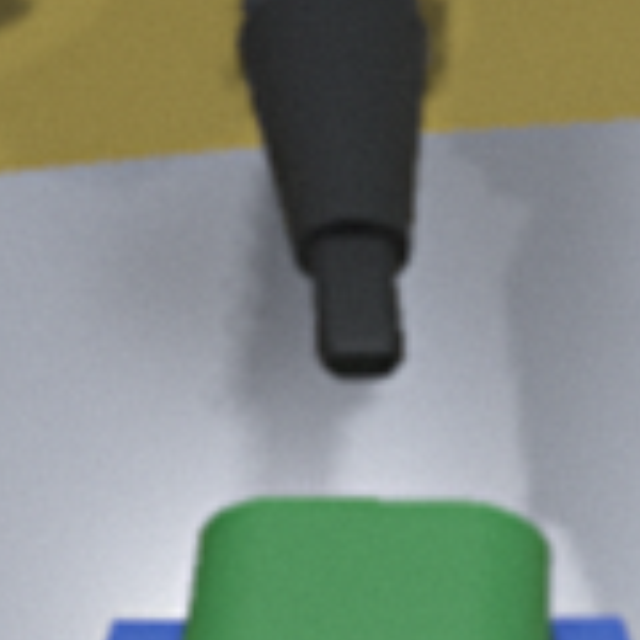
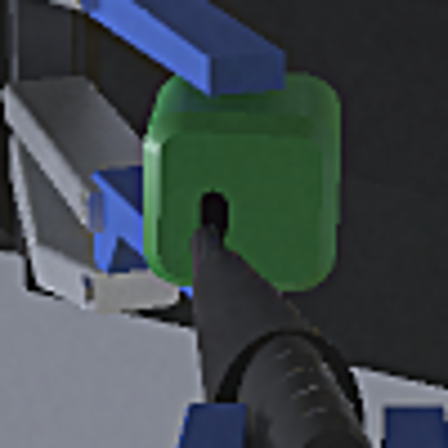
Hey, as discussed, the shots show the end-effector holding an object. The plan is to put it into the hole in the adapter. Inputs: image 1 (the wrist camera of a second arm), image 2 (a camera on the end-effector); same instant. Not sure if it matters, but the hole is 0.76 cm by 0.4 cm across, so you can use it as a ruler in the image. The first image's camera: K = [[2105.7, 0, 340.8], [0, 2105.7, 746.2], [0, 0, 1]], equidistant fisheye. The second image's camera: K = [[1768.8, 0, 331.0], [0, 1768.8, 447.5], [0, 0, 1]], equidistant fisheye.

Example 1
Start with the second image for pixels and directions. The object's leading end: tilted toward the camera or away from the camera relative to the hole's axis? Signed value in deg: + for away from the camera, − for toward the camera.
+9
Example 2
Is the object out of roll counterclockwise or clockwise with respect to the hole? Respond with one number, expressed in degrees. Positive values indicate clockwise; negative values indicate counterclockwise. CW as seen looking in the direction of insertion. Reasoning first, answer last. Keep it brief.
Across its leading end, its midline runs from [193, 251] to [216, 249]
Matched to the hole, that would run from [193, 250] to [216, 250]
So it's rolled about 2° counterclockwise
=> -2
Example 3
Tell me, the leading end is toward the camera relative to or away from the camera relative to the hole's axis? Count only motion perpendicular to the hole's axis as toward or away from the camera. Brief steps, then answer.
The second image: leading end at [204, 250], hole at [213, 217]
The first image: leading end at [362, 366], hole at [396, 564]
Let g be the gap along the axis, d the offset away from the second image's camera, and s the offset to the right in the second image
s ≈ -0.3 mm
In the second image it looks 4.2 mm out along the axis: 0.38 g + 0.92 d = 4.2
In the first image it looks 15.8 mm out along the axis: 0.78 g + 0.14 d - 0.62 s = 15.8
Solving: g = 20.7 mm, d = -4.0 mm
=> Toward
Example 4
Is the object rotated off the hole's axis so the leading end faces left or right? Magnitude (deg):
10° left
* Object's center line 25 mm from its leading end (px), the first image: [348, 212]
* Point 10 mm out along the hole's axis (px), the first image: [404, 464]
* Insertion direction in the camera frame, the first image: [-0.08, 0.83, -0.56]
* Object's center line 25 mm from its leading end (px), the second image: [232, 312]
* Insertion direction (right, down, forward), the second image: [0.01, -0.49, 0.87]
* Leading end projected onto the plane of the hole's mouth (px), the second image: [215, 189]
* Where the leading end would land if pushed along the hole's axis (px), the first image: [342, 564]
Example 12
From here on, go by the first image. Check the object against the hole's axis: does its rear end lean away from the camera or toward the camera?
Away
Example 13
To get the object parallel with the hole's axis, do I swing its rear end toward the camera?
Yes
